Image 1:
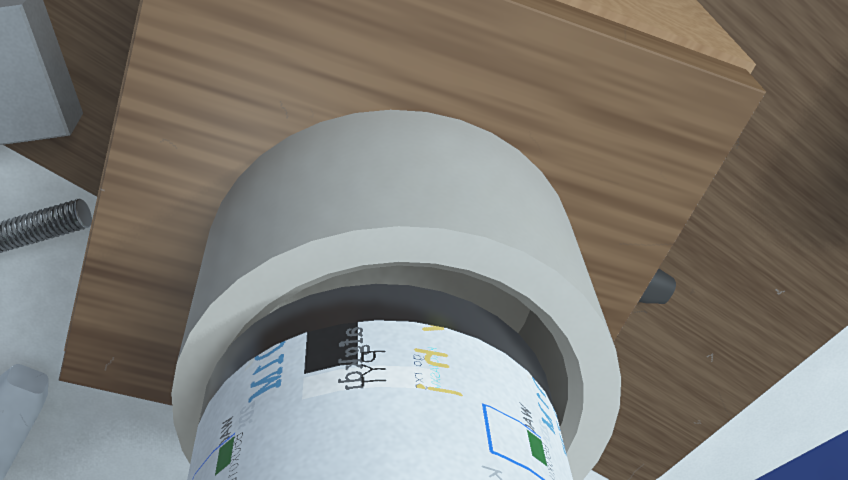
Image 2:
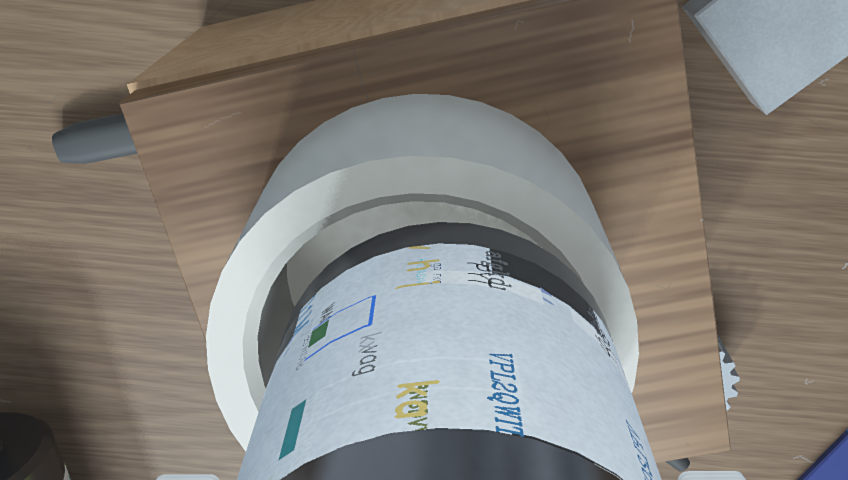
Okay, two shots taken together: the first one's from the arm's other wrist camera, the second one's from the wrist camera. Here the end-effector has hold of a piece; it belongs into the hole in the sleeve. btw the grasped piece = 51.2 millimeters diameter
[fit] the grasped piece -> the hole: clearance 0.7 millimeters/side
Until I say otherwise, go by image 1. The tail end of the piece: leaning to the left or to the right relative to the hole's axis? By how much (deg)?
0 deg

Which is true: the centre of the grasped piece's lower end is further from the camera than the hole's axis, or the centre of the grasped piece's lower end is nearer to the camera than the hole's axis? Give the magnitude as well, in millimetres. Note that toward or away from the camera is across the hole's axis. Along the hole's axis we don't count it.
Nearer, 2 mm

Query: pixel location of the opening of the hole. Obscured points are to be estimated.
(399, 414)

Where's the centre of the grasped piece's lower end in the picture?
(378, 415)

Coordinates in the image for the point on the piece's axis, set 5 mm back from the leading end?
(379, 439)

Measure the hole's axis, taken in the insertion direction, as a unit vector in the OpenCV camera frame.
[-0.06, -0.55, 0.84]

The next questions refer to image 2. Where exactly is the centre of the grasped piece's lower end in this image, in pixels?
(446, 369)

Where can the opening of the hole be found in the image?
(421, 361)

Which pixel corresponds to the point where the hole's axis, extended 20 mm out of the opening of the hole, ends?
(419, 436)

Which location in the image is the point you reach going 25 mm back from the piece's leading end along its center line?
(447, 469)

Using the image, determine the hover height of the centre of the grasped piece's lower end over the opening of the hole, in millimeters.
2 mm

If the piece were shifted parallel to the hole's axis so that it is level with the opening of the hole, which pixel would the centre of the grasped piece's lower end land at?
(446, 362)

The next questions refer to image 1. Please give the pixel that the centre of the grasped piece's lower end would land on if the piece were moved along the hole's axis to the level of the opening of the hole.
(378, 405)
